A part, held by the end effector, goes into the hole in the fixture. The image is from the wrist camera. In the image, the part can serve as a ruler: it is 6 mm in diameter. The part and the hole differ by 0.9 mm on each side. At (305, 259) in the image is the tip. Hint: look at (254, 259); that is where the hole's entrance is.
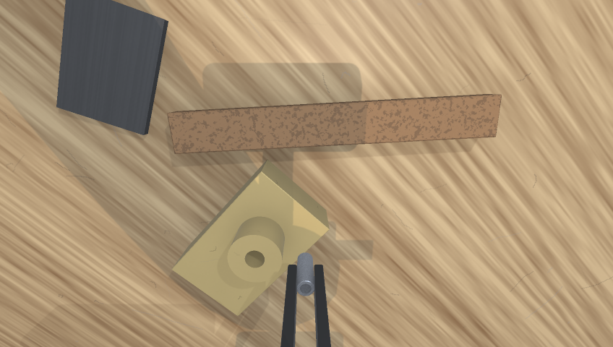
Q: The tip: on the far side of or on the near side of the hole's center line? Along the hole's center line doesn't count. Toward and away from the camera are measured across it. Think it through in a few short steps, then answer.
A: Tip at (305, 259), hole at (254, 259)
Gap along the axis ≈ 0.2 mm
Pushed straight in, it lands at (305, 259)
Its miss has a component of 6.8 px to the near side
Scale that way ≈ 2.22 px/mm
Offset = 6.8 / 2.22 = 3.1 mm
Answer: Near side
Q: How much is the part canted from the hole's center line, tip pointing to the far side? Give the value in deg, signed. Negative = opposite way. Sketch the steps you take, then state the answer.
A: Tip at (305, 259)
10 mm back along its center line: (305, 275)
If it were straight, that would be at (305, 275)
The difference has a component of 0.5 px to the near side
At about 2.4 px/mm, that's 0.5 / 2.4 = 0.2 mm
Its rear end leans asin(0.2 / 10) = 1° that way, so its tip points to the far side
Answer: 1
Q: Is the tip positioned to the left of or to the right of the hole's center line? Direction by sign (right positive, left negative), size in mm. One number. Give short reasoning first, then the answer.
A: Tip at (305, 259), hole at (254, 259)
Gap along the axis ≈ 0.2 mm
Pushed straight in, it lands at (305, 259)
Its miss has a component of 49.8 px right
Scale that way ≈ 2.56 px/mm
Offset = 49.8 / 2.56 = 19.5 mm
Answer: 19.5
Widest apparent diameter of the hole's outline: 20 px
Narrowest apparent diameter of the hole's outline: 17 px
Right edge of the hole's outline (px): (264, 260)
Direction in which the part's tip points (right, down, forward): [-0.01, -0.27, 0.96]
